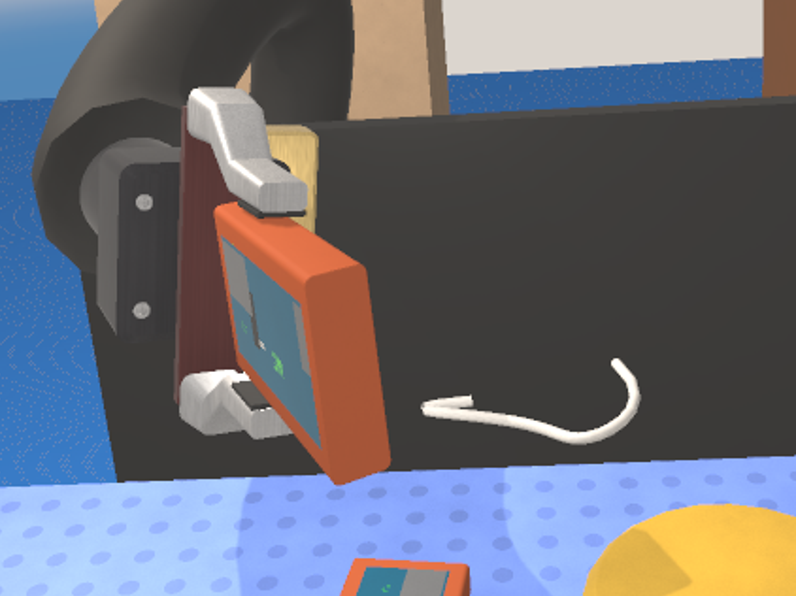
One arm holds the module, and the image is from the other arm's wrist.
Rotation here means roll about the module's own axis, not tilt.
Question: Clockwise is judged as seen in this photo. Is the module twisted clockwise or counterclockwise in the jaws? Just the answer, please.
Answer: counterclockwise
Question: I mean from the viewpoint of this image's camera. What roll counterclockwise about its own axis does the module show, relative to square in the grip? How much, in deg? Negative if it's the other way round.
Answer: 10.4
